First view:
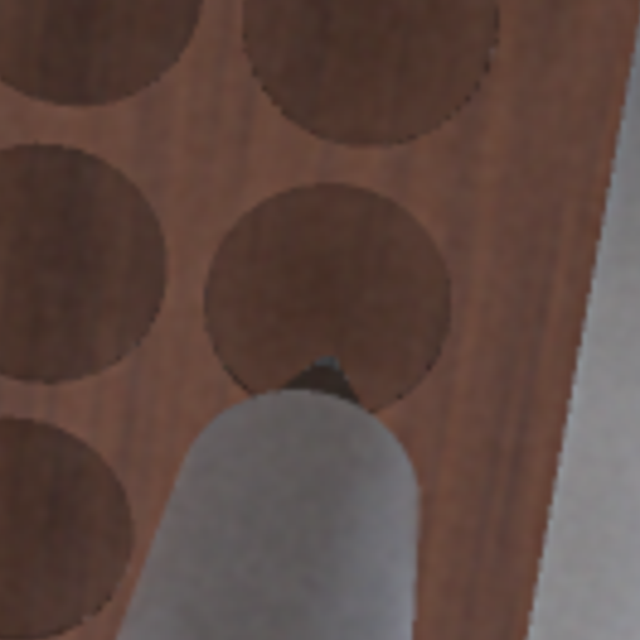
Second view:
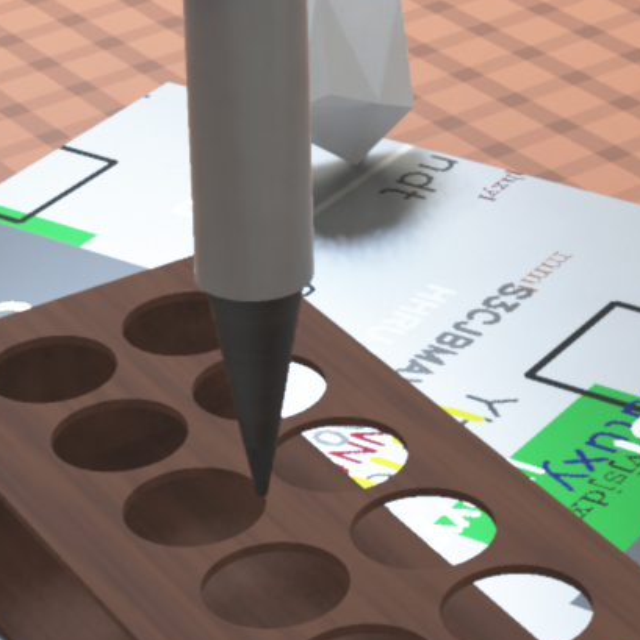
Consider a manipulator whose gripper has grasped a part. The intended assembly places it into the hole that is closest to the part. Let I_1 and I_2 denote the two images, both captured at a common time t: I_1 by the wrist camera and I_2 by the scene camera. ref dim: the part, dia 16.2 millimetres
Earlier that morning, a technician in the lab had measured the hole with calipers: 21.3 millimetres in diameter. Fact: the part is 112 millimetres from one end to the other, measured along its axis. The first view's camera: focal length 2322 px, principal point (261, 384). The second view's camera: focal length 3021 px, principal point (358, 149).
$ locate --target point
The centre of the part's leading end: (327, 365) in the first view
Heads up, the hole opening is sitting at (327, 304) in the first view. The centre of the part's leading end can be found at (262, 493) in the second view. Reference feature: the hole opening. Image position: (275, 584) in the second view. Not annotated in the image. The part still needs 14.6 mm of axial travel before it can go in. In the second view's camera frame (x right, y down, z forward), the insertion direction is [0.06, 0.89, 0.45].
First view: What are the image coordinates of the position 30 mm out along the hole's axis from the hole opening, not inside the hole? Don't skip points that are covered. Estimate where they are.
(329, 402)

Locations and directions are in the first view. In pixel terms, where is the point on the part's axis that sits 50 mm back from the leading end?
(278, 595)

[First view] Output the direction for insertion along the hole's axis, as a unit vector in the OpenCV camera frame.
[0.02, -0.27, 0.96]

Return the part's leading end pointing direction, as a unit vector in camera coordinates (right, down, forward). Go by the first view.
[0.09, -0.28, 0.96]

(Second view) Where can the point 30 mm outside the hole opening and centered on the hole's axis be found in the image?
(259, 402)

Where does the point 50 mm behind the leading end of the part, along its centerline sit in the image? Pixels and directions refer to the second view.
(250, 167)

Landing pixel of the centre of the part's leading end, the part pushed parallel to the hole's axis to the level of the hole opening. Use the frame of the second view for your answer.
(269, 580)

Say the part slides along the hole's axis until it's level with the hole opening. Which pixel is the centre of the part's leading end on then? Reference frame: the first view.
(327, 320)

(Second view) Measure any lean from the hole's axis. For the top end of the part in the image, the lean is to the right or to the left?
right

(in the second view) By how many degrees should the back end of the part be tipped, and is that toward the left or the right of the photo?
3°, toward the left.

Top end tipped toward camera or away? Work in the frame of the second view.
away

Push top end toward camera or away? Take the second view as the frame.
toward

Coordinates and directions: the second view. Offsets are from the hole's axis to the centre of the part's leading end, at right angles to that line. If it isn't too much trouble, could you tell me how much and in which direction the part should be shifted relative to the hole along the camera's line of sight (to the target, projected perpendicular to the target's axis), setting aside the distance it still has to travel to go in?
1 mm toward the camera

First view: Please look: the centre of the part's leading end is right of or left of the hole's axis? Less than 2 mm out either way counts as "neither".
neither
